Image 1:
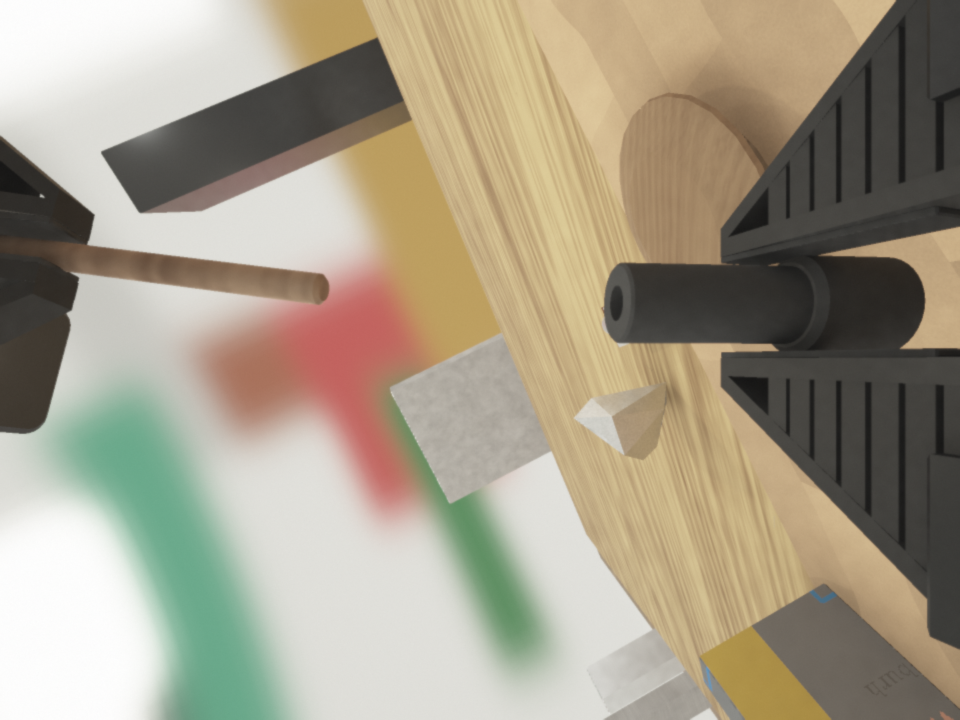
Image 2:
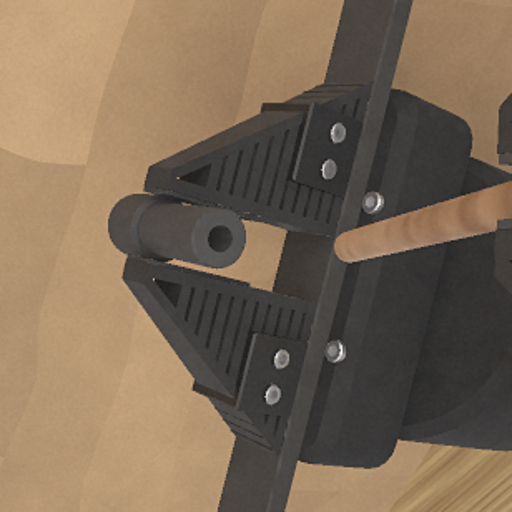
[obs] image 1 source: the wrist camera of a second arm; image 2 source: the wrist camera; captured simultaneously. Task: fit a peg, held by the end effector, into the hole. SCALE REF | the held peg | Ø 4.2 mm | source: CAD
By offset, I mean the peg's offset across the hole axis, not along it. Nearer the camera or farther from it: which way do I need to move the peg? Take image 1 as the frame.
Nearer the camera.

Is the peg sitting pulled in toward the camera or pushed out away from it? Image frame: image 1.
Pushed out away from the camera, 1.9 mm.

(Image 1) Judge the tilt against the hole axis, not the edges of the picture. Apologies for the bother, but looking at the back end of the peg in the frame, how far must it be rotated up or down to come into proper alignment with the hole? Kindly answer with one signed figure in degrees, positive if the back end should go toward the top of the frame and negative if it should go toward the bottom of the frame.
-6°

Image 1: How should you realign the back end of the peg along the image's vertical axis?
Tilt it down

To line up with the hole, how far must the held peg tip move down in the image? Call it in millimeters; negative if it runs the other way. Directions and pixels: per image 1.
1.3

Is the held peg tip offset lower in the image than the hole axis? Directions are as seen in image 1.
no

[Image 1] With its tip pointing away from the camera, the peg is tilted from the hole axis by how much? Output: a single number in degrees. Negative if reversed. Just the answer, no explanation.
-16

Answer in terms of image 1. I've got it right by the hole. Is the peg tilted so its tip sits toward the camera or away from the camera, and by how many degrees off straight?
Tip toward the camera, 16°
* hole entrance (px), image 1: (616, 303)
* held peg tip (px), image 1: (324, 289)
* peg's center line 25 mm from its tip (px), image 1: (156, 268)
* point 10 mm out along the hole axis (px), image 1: (544, 302)
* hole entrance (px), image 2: (220, 238)
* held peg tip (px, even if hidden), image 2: (347, 247)
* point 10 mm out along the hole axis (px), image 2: (248, 243)
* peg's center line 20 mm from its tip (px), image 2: (419, 228)
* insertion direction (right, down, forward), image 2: [-0.32, -0.10, 0.94]
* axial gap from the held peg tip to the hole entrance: 39.1 mm
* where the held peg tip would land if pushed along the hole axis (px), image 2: (213, 228)
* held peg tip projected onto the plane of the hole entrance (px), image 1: (611, 293)

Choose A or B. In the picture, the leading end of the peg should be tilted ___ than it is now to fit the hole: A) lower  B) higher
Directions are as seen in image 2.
B

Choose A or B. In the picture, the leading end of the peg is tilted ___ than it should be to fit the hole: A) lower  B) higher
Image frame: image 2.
A

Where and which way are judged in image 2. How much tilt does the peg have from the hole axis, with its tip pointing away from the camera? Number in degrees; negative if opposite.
14

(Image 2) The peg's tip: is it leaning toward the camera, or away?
away
